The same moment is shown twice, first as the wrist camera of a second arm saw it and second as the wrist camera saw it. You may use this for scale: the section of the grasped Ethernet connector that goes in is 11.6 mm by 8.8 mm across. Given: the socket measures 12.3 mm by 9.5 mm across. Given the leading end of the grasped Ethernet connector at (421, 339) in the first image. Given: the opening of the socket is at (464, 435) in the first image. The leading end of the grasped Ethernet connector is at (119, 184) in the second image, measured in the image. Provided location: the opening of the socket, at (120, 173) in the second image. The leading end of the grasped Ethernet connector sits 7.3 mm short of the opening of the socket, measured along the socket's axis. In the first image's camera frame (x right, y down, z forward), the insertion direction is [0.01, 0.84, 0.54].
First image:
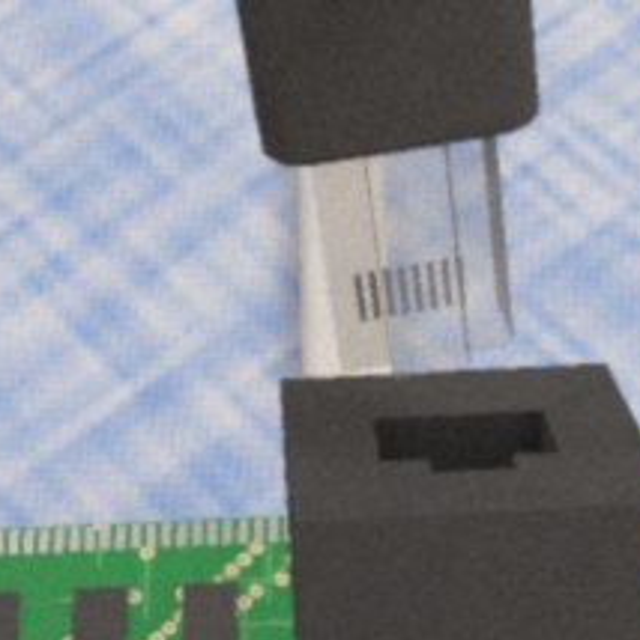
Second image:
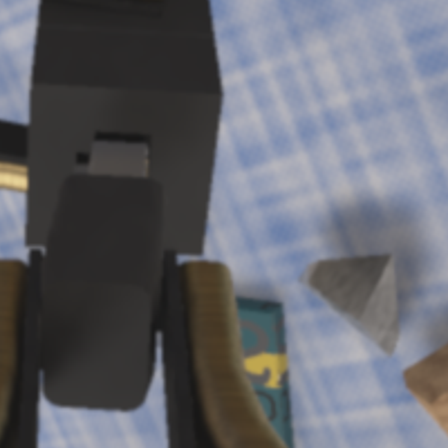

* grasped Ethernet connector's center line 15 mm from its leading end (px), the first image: (394, 120)
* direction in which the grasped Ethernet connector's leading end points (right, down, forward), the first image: [0.11, 0.79, 0.61]
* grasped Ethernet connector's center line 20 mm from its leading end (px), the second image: (108, 261)
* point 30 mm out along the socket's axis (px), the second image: (121, 313)
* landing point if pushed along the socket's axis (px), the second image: (119, 154)
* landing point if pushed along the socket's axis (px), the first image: (422, 439)

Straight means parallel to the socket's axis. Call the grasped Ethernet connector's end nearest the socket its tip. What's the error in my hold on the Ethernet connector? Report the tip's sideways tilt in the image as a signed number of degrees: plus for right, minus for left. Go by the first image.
5.8°

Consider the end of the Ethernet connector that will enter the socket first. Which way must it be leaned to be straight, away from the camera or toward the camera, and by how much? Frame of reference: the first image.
Toward the camera, 5.0°

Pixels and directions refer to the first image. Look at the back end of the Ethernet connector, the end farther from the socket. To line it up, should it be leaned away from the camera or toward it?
Away

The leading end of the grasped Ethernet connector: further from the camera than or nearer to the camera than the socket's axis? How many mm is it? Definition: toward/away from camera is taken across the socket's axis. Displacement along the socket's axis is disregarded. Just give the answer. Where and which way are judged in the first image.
1 mm nearer

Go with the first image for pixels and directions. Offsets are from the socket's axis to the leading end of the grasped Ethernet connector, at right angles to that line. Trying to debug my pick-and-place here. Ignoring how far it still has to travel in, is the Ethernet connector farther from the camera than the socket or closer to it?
Closer

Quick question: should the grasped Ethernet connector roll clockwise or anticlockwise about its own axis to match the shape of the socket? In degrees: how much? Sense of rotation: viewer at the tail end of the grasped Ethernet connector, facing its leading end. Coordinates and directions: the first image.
2.2° clockwise

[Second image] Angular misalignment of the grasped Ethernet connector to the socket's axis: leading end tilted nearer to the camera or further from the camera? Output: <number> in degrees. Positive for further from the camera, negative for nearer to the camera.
6.6

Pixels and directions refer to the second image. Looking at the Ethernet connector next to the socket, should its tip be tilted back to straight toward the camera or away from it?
Its tip should be tilted back toward the camera.
